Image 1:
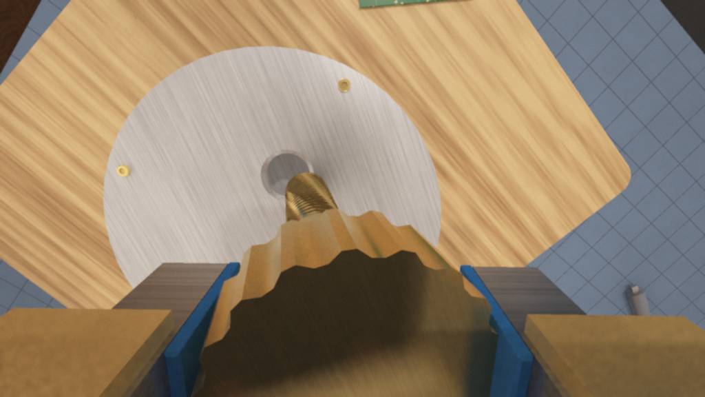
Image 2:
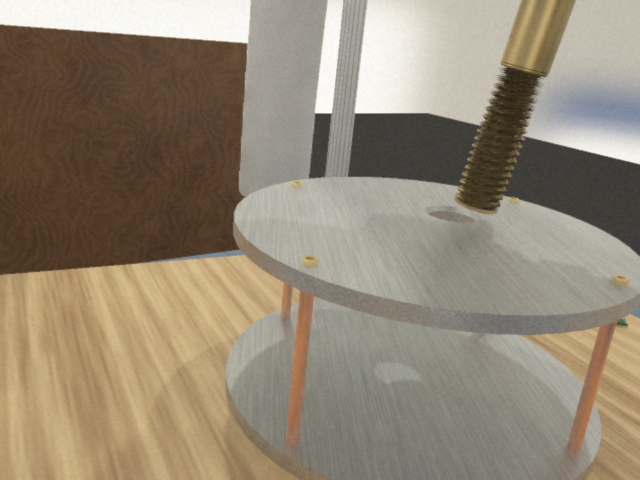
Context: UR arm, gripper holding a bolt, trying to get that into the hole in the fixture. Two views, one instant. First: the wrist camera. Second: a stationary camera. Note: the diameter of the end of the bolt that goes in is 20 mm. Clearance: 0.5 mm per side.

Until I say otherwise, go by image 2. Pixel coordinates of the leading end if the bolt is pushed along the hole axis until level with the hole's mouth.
[472, 221]

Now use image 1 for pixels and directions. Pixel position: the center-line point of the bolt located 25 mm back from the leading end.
[310, 209]

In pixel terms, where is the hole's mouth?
[287, 176]

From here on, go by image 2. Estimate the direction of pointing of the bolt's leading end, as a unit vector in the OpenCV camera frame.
[-0.23, 0.90, 0.36]

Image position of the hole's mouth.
[452, 213]

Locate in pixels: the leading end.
[475, 206]

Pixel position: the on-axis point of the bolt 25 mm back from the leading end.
[495, 150]

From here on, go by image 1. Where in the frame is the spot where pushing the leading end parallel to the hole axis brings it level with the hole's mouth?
[307, 188]

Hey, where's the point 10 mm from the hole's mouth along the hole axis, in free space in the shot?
[284, 181]

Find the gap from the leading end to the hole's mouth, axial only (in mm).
6.8

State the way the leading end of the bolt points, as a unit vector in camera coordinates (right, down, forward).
[-0.19, -0.27, 0.94]

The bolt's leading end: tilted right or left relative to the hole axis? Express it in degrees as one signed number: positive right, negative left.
-8

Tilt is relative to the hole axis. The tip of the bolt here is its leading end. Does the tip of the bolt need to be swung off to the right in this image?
Yes.

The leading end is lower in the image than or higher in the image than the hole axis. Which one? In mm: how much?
6.4 mm lower

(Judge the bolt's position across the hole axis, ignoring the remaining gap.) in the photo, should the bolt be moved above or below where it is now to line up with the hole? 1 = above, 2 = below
1

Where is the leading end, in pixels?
[306, 192]

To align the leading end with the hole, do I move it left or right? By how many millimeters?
9.3 mm left

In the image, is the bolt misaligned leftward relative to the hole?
No

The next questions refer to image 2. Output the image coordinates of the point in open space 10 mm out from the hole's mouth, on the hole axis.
[456, 192]

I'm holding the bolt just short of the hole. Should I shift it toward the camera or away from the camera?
I should shift it away from the camera.

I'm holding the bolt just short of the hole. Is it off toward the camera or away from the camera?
It's off toward the camera.
